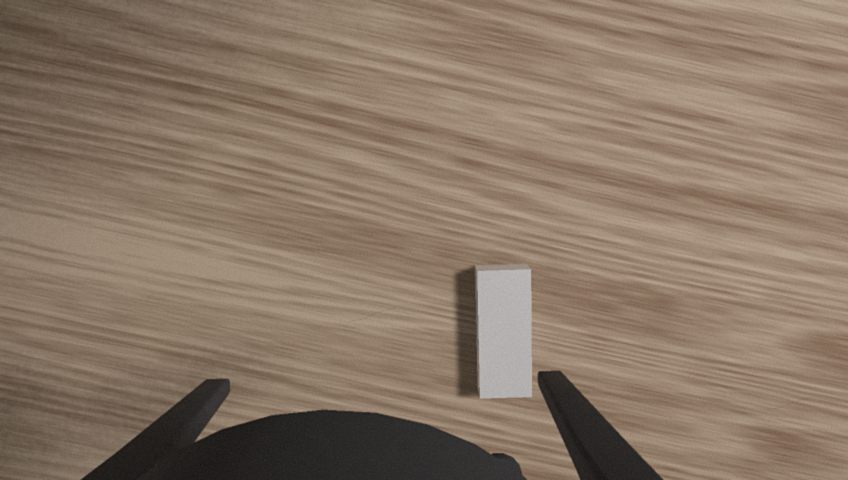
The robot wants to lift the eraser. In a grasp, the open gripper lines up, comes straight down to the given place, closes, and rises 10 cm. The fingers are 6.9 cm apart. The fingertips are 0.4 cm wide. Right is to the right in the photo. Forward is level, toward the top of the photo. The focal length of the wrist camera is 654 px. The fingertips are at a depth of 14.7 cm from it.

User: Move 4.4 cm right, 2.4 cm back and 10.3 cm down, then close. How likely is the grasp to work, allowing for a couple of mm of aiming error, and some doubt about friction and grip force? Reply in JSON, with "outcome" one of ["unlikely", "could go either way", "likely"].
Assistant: {"outcome": "unlikely"}

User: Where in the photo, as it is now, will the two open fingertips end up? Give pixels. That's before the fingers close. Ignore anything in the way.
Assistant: (425, 345) and (604, 340)

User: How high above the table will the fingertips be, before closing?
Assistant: 1.4 cm

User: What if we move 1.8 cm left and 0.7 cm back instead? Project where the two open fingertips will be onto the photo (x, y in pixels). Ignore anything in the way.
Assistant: (153, 416) and (459, 409)

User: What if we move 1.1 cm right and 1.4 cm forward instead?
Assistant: (277, 326) and (589, 319)

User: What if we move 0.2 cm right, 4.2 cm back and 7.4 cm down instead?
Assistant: (303, 420) and (502, 415)
